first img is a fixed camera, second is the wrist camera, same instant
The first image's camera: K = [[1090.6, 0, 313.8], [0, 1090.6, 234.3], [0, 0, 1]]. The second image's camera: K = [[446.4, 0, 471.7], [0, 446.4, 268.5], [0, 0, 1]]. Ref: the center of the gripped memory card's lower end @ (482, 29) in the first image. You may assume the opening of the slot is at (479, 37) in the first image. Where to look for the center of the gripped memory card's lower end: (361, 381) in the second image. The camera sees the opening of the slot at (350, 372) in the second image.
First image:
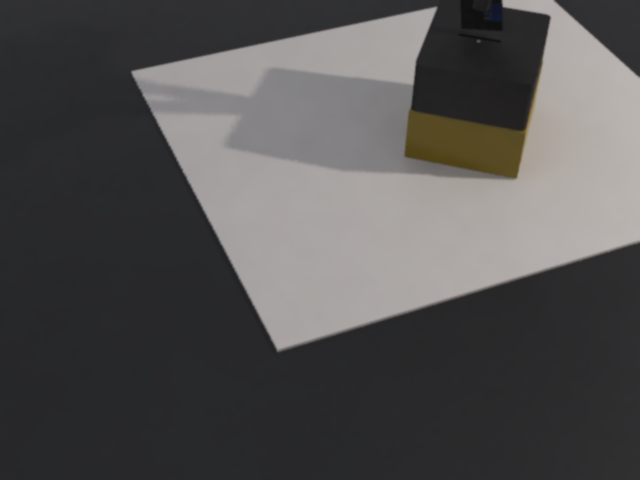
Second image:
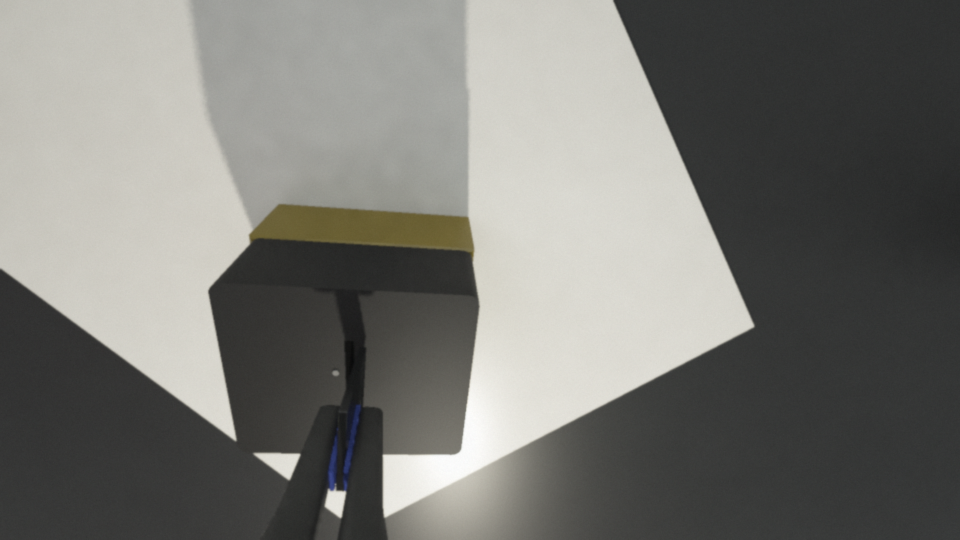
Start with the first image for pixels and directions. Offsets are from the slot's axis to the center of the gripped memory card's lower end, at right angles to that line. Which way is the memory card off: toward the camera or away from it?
Away from the camera, 4 mm.

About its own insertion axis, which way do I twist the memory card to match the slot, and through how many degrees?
Counterclockwise, through 2.0 degrees.

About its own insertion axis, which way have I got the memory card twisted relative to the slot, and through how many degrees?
Clockwise, through 2.0 degrees.

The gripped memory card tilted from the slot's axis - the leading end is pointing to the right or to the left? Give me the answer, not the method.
Right

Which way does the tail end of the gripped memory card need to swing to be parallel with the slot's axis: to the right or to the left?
Right
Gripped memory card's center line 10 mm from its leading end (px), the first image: (481, 13)
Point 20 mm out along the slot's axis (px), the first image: (484, 7)
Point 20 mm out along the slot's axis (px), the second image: (337, 420)
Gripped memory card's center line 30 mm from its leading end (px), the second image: (342, 447)
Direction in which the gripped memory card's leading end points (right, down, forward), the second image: [-0.08, -0.32, 0.95]
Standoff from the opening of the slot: 3 mm
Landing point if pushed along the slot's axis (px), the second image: (362, 373)
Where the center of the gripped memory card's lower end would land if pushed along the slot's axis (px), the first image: (481, 34)
